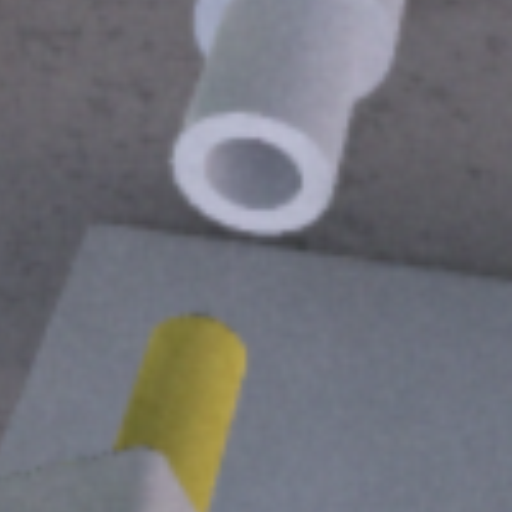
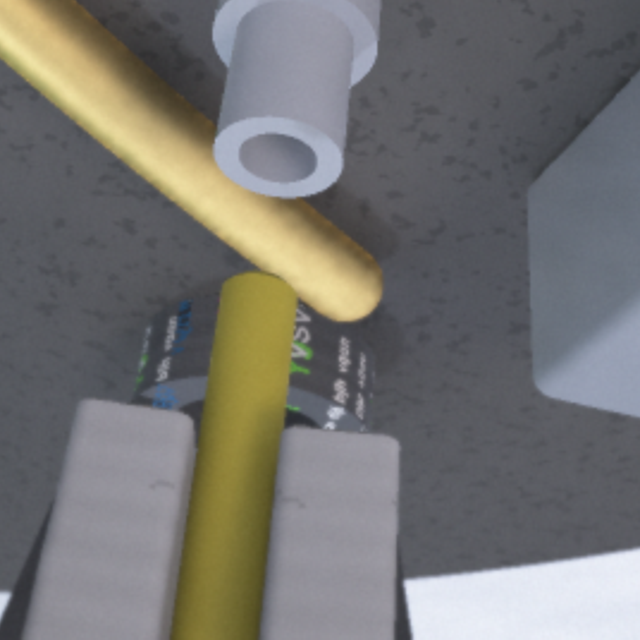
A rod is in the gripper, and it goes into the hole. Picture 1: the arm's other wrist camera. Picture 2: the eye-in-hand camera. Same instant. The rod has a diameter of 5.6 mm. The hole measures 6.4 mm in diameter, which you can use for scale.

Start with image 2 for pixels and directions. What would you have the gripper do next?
It's lined up and straight, so slide it straight in.
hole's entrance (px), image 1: [252, 174]
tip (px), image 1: [202, 336]
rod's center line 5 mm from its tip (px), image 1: [178, 417]
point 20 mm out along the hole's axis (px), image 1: [165, 471]
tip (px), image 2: [261, 284]
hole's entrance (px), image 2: [277, 158]
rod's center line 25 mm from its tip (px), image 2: [219, 603]
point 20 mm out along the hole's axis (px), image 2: [248, 378]
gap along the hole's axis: 11.8 mm
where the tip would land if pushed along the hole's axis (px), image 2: [278, 160]
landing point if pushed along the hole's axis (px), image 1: [249, 175]
